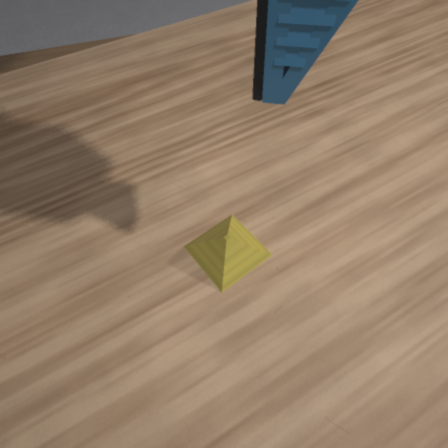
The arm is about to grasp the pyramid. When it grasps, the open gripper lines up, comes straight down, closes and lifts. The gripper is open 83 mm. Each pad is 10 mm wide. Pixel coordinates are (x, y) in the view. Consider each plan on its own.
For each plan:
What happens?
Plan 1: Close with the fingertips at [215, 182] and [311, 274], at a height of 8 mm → The fingers miss it, and close on air.
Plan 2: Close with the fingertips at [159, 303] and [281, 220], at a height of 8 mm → It slips out of the fingers as they lift.
